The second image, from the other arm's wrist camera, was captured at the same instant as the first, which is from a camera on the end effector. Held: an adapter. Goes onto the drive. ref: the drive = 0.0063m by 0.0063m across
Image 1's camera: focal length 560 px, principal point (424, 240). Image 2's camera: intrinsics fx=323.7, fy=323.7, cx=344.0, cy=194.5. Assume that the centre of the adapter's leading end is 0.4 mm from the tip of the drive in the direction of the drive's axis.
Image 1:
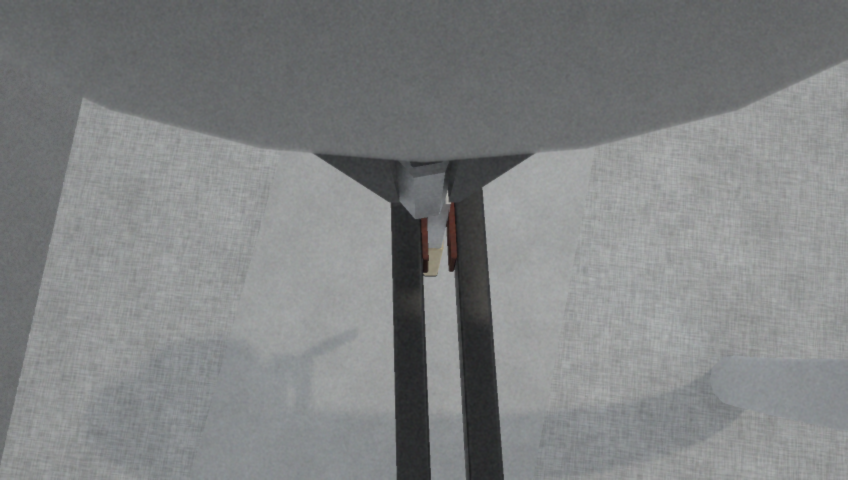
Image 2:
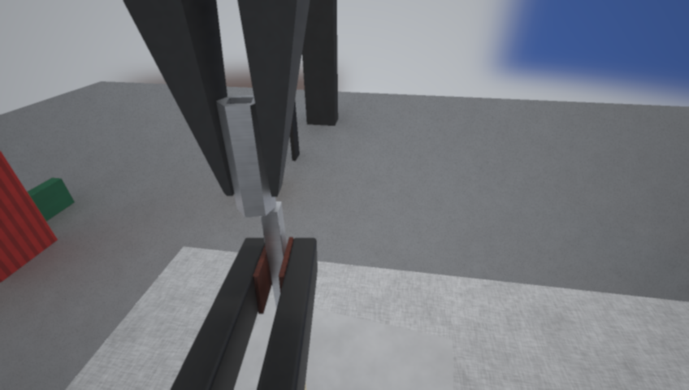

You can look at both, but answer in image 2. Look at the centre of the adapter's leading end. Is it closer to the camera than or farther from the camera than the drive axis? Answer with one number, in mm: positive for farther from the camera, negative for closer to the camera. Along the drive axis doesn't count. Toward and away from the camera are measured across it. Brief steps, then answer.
Image 2: leading end at (257, 207), drive at (270, 206)
Image 1: leading end at (423, 197), drive at (439, 192)
Let g be the gap along the axis, d the offset away from image 2's camera, and s the offset to the right in image 2
s ≈ -4.4 mm
In image 2 it looks 0.2 mm out along the axis: 0.83 g + 0.56 d + 0.01 s = 0.2
In image 1 it looks -1.8 mm out along the axis: 0.25 g + 0.88 d + 0.41 s = -1.8
Solving: g = 0.4 mm, d = -0.1 mm
So: -0.1

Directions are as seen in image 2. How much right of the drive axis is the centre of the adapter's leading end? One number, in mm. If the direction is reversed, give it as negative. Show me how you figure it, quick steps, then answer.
Leading end at (257, 207), drive at (270, 206)
Gap along the axis ≈ 0.4 mm
Pushed straight on, it lands at (257, 208)
Its miss has a component of 13.6 px left
Scale that way ≈ 3.06 px/mm
Offset = 13.6 / 3.06 = 4.4 mm
So: -4.4

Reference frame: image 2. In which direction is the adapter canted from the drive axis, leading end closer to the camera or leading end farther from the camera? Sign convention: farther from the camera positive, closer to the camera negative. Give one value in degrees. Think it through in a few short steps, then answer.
Leading end at (257, 207)
30 mm back along its center line: (243, 120)
If it were straight, that would be at (241, 121)
The difference has a component of 1.1 px farther from the camera
At about 1.19 px/mm, that's 1.1 / 1.19 = 0.9 mm
Its tail end leans asin(0.9 / 30) = 2° that way, so its leading end points closer to the camera
So: -2

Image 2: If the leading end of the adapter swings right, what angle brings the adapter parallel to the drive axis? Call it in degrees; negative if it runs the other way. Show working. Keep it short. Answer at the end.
Leading end at (257, 207)
30 mm back along its center line: (243, 120)
If it were straight, that would be at (241, 121)
The difference has a component of 1.7 px right
At about 3.63 px/mm, that's 1.7 / 3.63 = 0.5 mm
Its tail end leans asin(0.5 / 30) = 1° that way, so its leading end points left
So: 1

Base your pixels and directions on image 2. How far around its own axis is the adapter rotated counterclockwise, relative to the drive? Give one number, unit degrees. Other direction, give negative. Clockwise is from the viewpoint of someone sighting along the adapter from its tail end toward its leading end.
10

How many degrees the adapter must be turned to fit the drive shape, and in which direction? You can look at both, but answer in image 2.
10° clockwise
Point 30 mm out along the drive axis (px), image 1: (443, 157)
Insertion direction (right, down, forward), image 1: [0.00, 0.17, 0.99]
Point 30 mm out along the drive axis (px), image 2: (257, 121)
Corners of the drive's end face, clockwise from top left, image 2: (263, 201), (281, 201), (277, 212), (258, 211)
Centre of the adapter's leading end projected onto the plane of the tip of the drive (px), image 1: (423, 197)

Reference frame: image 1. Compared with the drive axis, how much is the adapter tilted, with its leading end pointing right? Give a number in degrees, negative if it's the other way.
0
